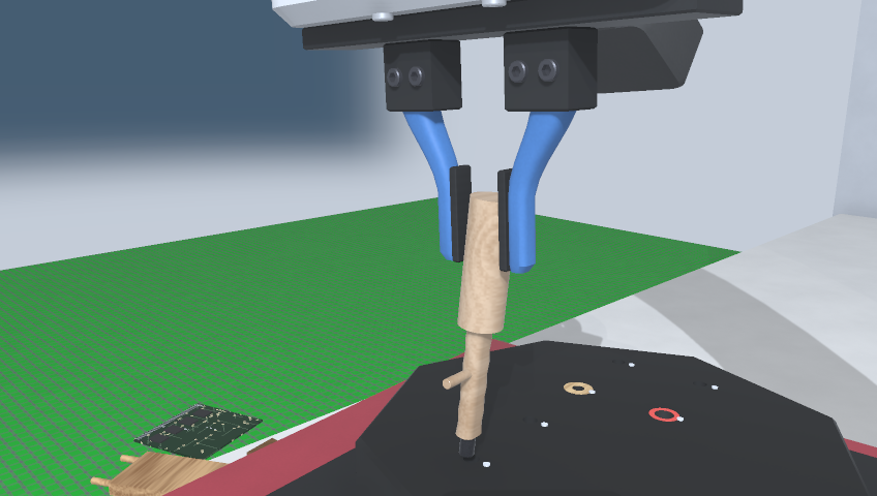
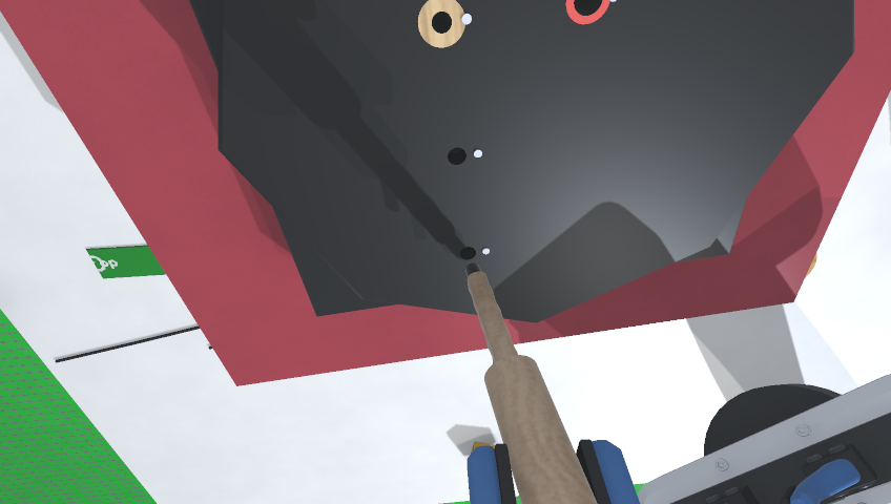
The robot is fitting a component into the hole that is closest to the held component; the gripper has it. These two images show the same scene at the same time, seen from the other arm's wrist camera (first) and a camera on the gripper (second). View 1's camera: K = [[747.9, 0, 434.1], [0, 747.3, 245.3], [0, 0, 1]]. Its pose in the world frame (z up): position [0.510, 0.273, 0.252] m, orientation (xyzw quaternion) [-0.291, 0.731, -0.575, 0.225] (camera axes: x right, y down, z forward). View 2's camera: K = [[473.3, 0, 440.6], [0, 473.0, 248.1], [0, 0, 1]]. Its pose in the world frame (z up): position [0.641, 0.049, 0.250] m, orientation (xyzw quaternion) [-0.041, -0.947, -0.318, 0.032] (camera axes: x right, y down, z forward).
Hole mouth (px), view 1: (471, 458)
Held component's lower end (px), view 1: (466, 453)
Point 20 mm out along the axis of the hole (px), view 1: (472, 391)
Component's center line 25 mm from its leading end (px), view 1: (475, 369)
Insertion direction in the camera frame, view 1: [-0.01, 0.97, 0.24]
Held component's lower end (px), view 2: (472, 268)
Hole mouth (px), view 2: (468, 253)
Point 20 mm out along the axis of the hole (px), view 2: (478, 302)
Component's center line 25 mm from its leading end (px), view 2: (495, 332)
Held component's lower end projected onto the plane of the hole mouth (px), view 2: (470, 261)
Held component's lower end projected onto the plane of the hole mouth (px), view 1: (466, 463)
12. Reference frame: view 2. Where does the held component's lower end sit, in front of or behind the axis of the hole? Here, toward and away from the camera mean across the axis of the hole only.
Behind
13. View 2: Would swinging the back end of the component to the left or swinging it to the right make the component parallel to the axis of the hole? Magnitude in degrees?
5 degrees left
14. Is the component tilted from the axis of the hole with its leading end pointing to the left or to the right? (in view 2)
Left
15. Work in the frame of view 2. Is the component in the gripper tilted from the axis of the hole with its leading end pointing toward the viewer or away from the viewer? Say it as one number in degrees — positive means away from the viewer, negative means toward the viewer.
1
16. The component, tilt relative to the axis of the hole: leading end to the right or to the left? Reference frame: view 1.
Left
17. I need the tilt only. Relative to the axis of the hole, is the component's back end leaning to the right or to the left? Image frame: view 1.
Right
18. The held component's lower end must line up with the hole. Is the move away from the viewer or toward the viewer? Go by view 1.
Away
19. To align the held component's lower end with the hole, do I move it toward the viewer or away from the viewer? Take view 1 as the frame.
Away
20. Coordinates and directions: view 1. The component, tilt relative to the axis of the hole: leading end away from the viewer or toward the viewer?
Away
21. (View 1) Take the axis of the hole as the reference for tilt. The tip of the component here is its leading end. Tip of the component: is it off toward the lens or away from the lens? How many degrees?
Away from the lens, 2°
